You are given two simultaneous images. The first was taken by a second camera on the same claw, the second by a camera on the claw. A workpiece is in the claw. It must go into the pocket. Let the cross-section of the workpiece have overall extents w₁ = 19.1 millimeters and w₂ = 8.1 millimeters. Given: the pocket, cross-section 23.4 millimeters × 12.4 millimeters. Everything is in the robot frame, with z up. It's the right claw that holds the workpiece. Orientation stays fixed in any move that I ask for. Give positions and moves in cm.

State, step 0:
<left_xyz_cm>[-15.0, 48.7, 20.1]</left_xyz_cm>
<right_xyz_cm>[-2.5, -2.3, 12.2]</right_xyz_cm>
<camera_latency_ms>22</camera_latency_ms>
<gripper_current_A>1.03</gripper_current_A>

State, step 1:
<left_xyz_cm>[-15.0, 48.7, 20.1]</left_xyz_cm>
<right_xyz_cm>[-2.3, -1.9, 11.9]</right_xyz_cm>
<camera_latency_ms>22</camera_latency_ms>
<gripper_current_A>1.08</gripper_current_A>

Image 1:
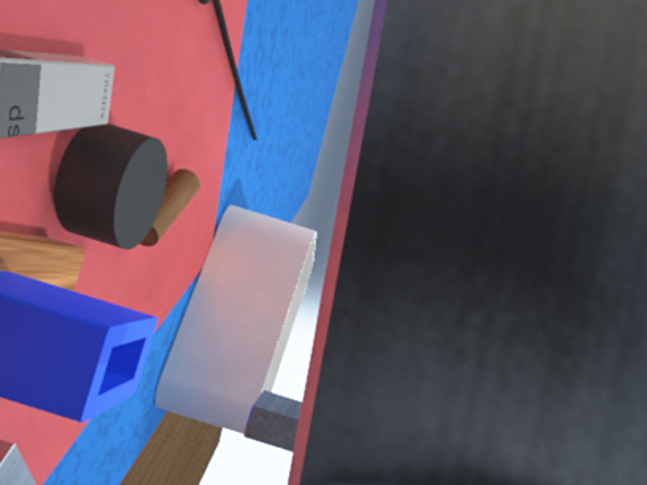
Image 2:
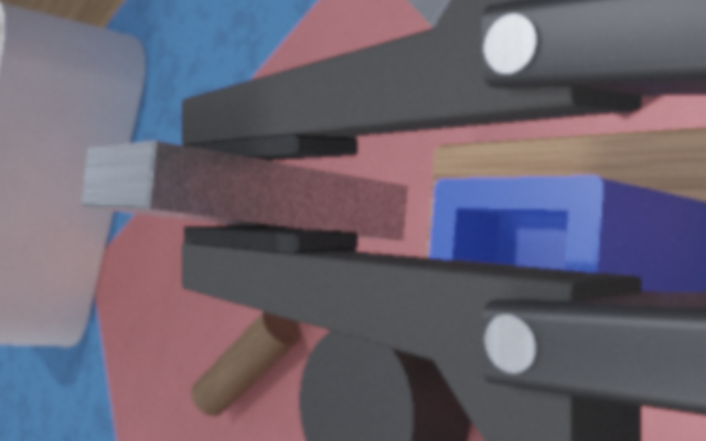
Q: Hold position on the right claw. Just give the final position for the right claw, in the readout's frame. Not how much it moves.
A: [-2.3, -1.9, 11.9]
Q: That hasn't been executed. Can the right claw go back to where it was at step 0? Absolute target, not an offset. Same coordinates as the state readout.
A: [-2.5, -2.3, 12.2]
